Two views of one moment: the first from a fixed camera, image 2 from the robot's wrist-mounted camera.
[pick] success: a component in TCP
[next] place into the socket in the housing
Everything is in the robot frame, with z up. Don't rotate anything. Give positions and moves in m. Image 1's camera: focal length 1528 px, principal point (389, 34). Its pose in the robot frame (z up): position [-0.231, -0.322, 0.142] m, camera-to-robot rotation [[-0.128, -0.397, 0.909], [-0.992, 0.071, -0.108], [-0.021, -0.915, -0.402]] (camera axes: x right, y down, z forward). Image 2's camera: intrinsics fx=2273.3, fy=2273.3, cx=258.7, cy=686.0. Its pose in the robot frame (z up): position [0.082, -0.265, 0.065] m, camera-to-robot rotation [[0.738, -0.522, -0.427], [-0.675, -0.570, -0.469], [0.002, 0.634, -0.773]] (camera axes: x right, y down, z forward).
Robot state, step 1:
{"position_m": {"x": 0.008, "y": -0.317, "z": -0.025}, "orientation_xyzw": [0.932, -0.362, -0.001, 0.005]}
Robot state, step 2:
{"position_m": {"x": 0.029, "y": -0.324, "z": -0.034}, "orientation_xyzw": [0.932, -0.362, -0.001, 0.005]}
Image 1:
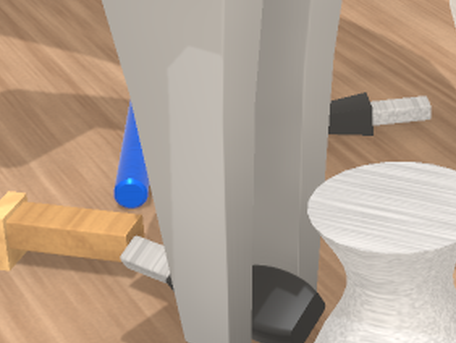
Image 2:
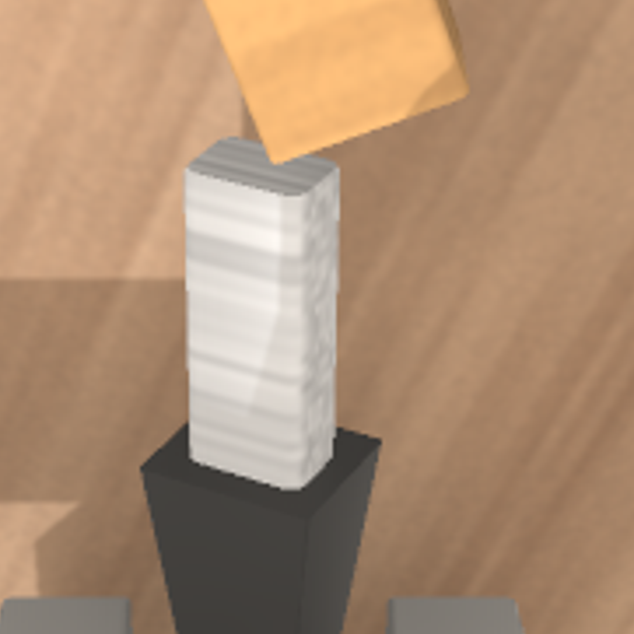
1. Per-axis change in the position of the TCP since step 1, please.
{"x": 0.021, "y": -0.007, "z": -0.009}

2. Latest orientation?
[0.932, -0.362, -0.001, 0.005]

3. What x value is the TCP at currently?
0.029

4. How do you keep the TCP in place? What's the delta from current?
{"x": 0.000, "y": 0.000, "z": 0.000}

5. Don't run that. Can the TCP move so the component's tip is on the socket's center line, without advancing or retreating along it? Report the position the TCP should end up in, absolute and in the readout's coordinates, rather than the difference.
{"x": 0.034, "y": -0.326, "z": -0.034}
